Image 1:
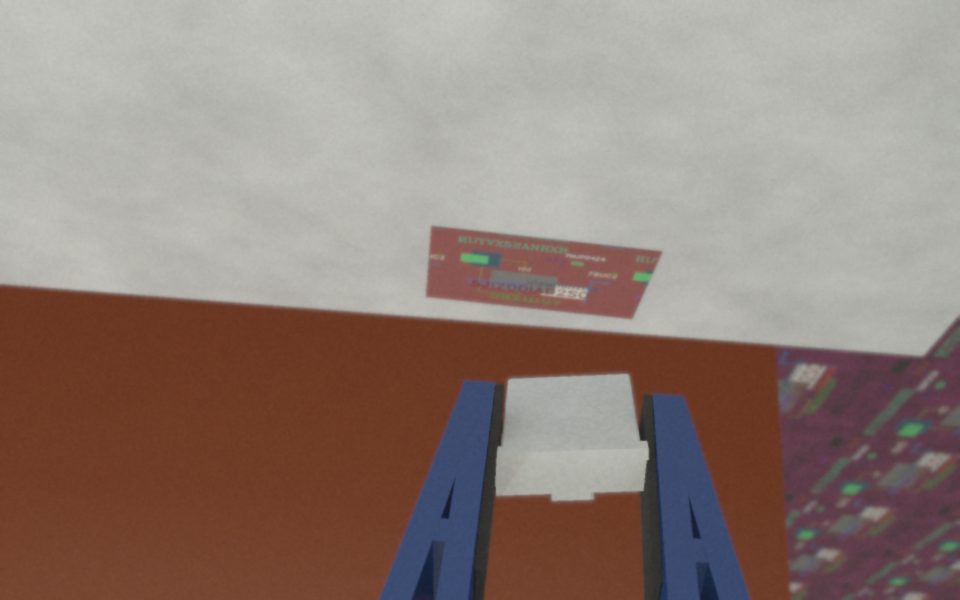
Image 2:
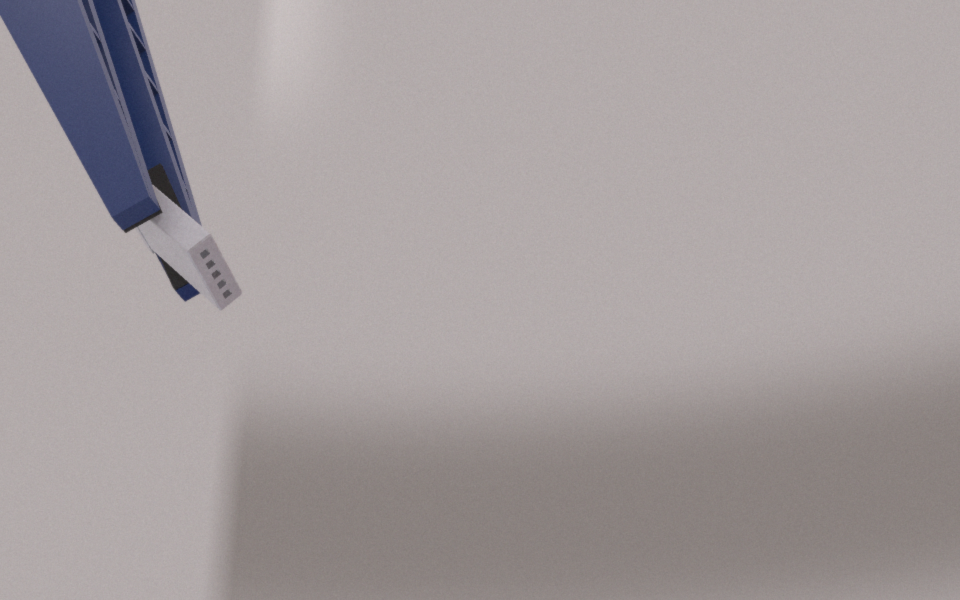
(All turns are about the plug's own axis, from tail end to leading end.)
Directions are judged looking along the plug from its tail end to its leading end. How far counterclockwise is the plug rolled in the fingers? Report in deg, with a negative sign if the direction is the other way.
+7

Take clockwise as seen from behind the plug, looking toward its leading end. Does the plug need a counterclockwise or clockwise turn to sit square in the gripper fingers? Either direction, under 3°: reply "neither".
clockwise

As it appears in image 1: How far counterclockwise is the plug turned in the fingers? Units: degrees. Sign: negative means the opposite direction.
+7

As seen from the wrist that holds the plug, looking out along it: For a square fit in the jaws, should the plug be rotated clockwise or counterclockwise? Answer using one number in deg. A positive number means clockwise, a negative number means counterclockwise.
+7
